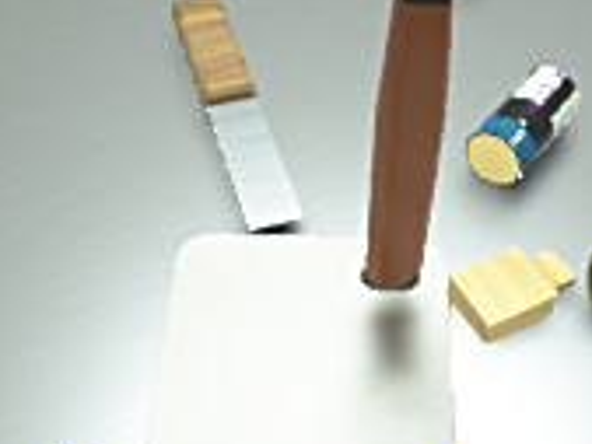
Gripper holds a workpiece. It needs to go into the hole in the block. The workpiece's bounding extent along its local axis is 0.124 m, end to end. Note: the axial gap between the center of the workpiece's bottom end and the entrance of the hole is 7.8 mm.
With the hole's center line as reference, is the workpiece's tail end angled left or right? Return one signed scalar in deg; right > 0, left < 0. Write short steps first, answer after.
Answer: Lower end at [393, 275]
50 mm back along its center line: [411, 106]
If it were straight, that would be at [405, 105]
The difference has a component of 5.7 px right
At about 5.42 px/mm, that's 5.7 / 5.42 = 1.1 mm
Its tail end leans asin(1.1 / 50) = 1° that way, so its lower end points left
Final answer: 1
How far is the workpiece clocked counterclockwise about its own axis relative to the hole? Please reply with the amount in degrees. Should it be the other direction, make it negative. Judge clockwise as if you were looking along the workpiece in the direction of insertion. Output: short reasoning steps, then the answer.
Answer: Across its lower end, its midline runs from [376, 279] to [409, 272]
Matched to the hole, that would run from [375, 275] to [410, 276]
So it's rolled about 17° counterclockwise
Final answer: 17
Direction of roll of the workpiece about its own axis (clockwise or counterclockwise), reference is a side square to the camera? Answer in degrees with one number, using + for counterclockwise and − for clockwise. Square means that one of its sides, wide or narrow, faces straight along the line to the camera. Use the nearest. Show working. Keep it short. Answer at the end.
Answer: Across its lower end, its midline runs from [376, 279] to [409, 272]
Square to the camera, that would run from [375, 273] to [410, 277]
So it's rolled about 22° counterclockwise
Final answer: 22
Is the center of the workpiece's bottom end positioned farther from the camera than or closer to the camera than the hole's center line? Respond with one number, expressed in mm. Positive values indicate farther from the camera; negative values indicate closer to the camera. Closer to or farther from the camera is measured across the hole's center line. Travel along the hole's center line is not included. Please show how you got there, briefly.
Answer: Lower end at [393, 275], hole at [390, 276]
Gap along the axis ≈ 7.8 mm
Pushed straight in, it lands at [391, 296]
Its miss has a component of 19.4 px closer to the camera
Scale that way ≈ 3.24 px/mm
Offset = 19.4 / 3.24 = 6.0 mm
Final answer: -6.0
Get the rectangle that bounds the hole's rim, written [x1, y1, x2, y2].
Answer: [359, 262, 420, 291]
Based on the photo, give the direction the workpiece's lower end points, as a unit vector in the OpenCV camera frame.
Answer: [-0.03, 0.58, 0.82]
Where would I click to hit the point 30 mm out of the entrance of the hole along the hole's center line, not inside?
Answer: [396, 188]
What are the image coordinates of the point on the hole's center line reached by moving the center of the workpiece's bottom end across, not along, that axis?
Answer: [391, 255]
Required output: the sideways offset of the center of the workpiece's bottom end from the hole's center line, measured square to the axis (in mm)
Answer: 6.0 mm
